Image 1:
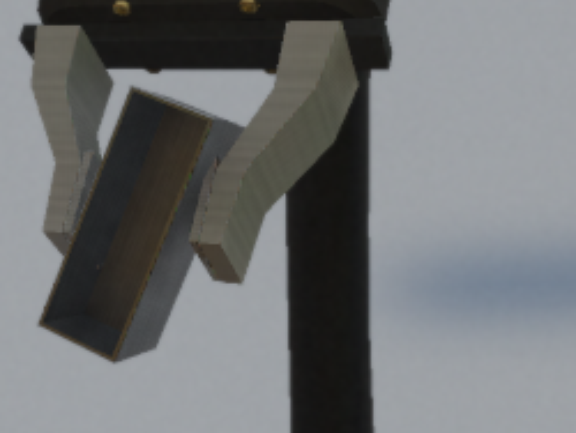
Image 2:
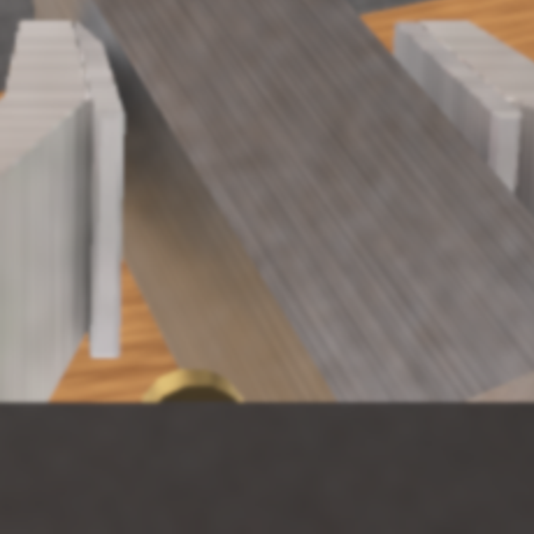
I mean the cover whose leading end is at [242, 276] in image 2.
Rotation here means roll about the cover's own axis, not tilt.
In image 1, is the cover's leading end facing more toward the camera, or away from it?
Toward

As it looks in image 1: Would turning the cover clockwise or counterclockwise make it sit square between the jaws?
Counterclockwise

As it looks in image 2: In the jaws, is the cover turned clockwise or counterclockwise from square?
Counterclockwise
